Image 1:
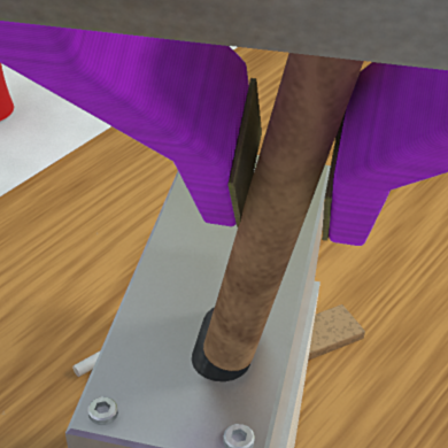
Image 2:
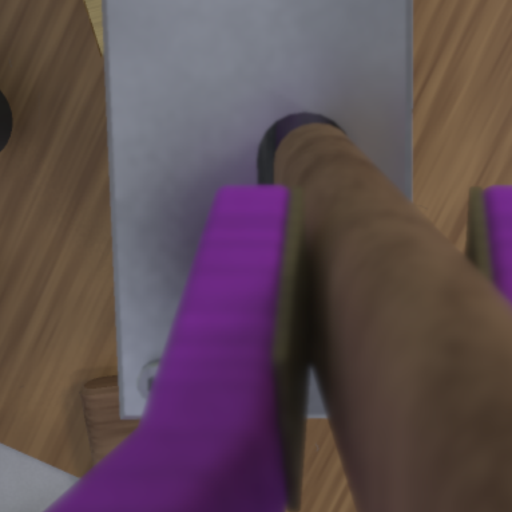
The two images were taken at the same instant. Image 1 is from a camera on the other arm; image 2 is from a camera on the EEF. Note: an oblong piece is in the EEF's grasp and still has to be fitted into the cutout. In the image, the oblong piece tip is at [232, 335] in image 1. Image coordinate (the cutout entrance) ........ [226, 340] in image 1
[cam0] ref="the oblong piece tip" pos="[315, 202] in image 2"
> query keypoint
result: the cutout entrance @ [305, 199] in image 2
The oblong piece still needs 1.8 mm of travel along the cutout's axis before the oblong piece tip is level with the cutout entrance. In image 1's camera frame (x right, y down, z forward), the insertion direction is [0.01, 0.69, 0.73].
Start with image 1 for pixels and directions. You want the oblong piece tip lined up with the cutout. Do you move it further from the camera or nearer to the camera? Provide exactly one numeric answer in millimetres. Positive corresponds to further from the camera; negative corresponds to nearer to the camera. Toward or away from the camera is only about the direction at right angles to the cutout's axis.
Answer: 0.2
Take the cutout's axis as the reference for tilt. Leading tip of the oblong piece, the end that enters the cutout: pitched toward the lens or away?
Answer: Away
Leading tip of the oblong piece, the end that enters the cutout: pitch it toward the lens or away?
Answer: Toward the lens
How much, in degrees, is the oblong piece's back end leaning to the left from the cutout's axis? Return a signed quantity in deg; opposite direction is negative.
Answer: -9.9
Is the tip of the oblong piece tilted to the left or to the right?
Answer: The tip is tilted to the left.
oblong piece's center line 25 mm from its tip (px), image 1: [262, 246]
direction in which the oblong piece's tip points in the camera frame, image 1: [-0.16, 0.64, 0.75]
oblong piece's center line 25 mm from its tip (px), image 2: [346, 259]
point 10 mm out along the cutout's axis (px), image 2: [300, 218]
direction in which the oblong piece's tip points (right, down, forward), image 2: [-0.19, -0.17, 0.97]
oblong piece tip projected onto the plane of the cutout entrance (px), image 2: [316, 199]
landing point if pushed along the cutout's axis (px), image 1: [232, 342]
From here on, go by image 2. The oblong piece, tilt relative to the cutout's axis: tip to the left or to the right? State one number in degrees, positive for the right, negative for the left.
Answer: -10.1
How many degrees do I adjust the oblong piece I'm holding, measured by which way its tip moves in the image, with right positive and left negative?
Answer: 10.1°
